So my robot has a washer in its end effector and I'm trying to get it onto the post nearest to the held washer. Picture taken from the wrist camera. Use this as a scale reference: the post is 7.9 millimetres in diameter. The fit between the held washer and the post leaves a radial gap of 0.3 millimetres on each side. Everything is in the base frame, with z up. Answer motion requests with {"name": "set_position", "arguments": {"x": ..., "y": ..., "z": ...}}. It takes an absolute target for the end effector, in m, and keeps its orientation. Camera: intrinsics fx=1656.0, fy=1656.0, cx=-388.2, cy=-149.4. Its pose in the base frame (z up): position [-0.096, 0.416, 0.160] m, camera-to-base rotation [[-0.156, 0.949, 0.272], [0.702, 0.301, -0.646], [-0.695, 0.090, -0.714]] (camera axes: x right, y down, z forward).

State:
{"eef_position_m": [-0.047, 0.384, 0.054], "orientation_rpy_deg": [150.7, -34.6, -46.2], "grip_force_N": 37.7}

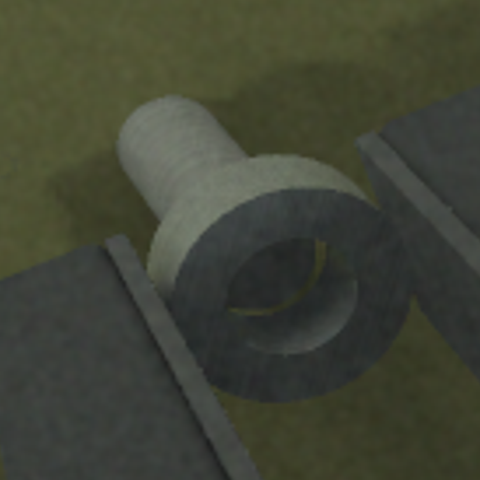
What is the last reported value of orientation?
[150.7, -34.6, -46.2]
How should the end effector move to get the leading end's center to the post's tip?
{"name": "set_position", "arguments": {"x": -0.047, "y": 0.384, "z": 0.054}}
